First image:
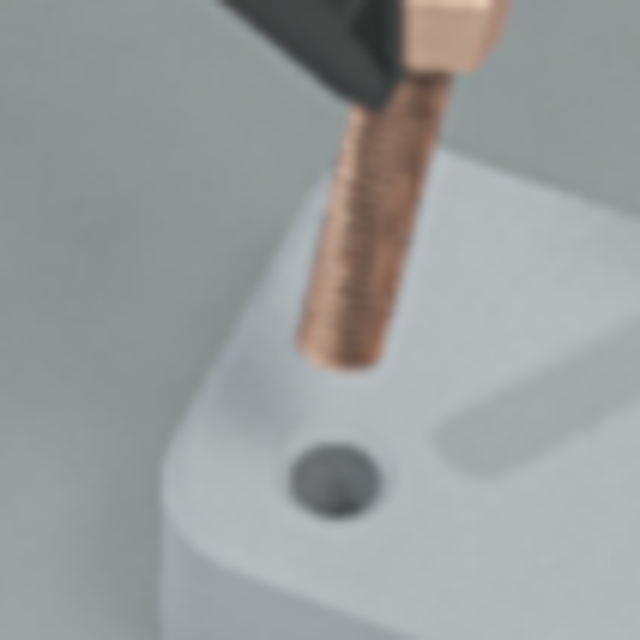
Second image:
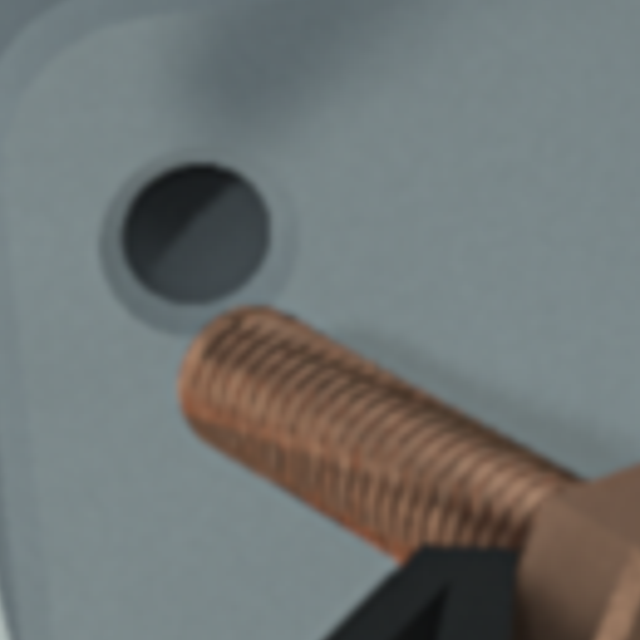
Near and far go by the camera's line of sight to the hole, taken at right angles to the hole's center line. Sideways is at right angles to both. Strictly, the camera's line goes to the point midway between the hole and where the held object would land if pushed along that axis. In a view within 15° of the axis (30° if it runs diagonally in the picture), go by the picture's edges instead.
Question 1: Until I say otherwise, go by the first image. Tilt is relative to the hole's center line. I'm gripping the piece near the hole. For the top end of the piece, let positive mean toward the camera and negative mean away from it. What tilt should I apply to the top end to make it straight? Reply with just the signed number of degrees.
21
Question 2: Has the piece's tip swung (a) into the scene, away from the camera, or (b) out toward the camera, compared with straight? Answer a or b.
b
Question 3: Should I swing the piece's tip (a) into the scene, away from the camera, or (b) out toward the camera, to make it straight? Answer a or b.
a
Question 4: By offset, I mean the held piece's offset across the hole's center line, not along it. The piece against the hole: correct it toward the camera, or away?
away
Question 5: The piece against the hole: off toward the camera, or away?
toward the camera
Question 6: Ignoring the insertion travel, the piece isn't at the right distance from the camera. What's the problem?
It's too close to the camera.
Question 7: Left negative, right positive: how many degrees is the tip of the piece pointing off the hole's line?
-8°
